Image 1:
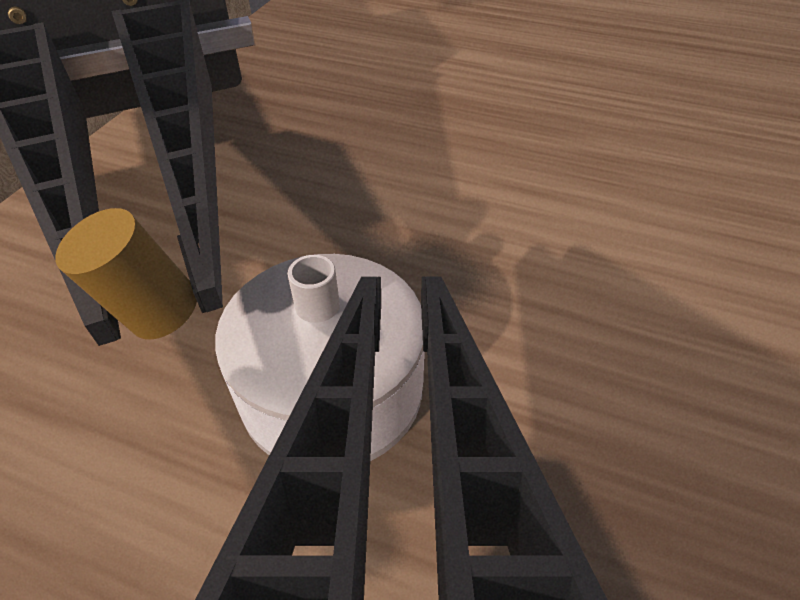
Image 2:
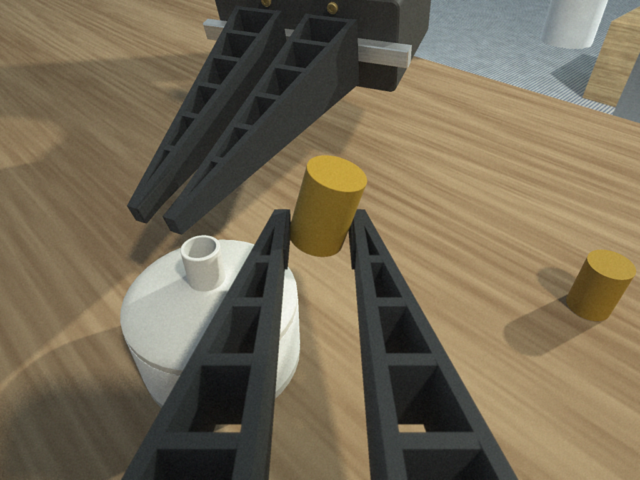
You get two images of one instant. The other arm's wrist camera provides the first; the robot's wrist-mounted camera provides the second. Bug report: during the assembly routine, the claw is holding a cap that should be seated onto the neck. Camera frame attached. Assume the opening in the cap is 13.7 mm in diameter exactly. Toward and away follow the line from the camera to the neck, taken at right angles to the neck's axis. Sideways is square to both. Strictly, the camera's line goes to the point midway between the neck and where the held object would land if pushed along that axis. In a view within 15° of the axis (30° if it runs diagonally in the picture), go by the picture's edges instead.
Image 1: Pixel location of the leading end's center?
[164, 308]
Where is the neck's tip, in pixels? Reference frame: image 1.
[311, 270]
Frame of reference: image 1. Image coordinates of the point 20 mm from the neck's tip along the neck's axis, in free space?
[300, 210]
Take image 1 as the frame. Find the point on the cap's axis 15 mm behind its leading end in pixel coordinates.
[125, 269]
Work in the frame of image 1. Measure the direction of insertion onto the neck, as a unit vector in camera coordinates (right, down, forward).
[0.01, 0.65, 0.76]
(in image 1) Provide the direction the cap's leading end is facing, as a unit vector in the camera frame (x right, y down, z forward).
[0.24, 0.56, 0.79]
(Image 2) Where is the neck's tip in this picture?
[200, 247]
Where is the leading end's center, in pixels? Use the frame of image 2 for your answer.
[315, 238]
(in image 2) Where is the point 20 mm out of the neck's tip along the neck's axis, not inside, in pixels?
[188, 195]
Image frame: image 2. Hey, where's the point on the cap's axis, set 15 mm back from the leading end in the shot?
[328, 200]
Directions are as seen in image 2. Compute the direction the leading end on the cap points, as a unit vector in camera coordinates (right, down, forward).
[-0.25, 0.74, 0.63]
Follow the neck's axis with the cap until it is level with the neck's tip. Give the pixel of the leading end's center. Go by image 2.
[315, 245]
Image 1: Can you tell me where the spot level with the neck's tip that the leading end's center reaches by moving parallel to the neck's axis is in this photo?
[168, 317]
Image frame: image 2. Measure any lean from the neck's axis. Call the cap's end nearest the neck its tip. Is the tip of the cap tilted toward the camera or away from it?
away
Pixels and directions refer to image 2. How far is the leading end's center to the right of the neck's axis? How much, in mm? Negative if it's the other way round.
36.4
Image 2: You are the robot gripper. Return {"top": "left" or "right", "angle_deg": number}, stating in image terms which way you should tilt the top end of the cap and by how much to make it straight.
{"top": "left", "angle_deg": 14}
